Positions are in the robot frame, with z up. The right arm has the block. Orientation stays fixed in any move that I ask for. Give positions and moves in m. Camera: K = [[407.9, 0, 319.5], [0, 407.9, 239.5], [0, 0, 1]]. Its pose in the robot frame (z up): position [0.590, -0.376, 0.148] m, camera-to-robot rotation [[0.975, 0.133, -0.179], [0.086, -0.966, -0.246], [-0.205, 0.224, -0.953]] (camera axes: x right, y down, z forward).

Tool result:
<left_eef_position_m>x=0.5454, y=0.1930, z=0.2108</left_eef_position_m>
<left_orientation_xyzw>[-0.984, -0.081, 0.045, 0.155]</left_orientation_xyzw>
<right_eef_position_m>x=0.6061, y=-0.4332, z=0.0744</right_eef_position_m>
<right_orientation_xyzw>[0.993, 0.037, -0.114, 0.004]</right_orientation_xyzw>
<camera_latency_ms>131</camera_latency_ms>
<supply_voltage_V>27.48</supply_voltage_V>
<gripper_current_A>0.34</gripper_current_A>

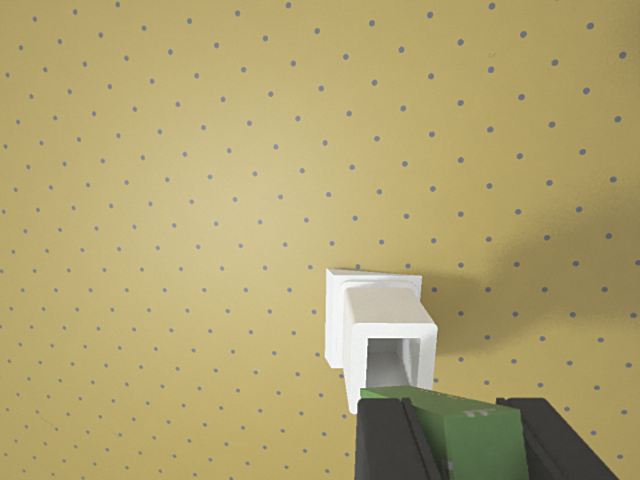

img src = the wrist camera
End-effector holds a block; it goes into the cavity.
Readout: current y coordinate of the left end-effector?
0.1930
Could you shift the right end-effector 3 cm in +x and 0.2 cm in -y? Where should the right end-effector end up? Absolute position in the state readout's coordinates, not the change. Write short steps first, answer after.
Now at x=0.6061, y=-0.4332, z=0.0744
Move by x=0.0300, y=-0.0020, z=0.0000
x: 0.6061 + 0.0300 = 0.6361
y: -0.4332 - 0.0020 = -0.4352
z: 0.0744 + 0.0000 = 0.0744
So: x=0.6361, y=-0.4352, z=0.0744
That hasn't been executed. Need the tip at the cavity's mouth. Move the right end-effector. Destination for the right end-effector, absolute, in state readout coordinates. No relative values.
x=0.6061, y=-0.4247, z=0.0609
